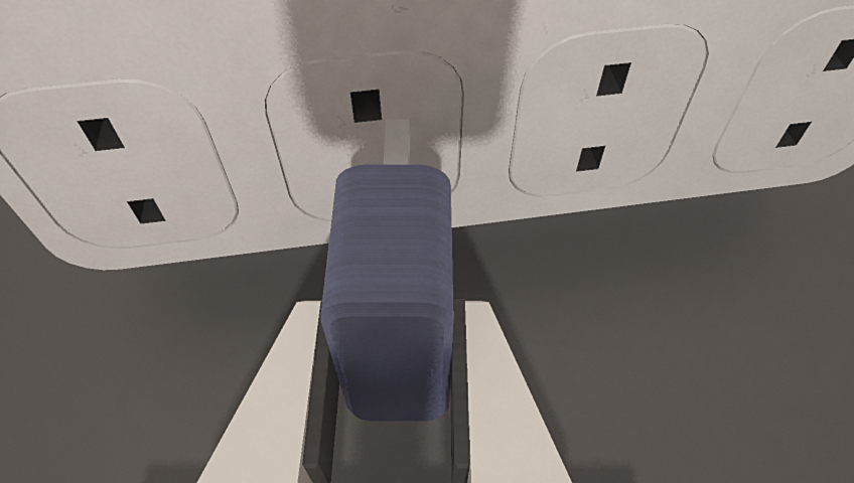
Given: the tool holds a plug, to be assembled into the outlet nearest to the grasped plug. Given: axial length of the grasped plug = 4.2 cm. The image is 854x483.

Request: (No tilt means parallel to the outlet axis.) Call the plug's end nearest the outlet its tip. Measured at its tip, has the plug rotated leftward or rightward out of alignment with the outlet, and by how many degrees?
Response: Rightward, 8.9°

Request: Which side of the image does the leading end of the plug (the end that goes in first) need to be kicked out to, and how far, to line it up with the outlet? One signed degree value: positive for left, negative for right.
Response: 8.9°

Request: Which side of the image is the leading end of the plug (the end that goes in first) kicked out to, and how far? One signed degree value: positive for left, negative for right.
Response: -8.9°

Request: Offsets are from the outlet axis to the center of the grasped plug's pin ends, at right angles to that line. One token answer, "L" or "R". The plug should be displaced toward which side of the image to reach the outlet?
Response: L

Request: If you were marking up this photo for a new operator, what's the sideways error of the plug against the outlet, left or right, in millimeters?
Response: Right, 5.0 mm
